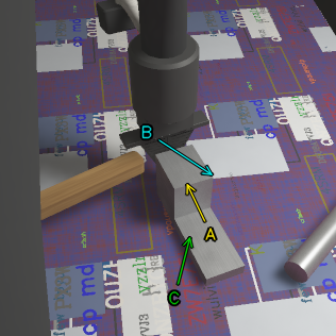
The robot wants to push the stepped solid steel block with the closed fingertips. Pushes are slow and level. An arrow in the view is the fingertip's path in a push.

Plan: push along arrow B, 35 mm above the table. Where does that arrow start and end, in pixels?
From [159, 140] to [211, 174]

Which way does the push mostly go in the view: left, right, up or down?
right

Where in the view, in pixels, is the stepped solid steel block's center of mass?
[189, 200]

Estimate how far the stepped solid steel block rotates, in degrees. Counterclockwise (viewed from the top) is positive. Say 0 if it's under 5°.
-17
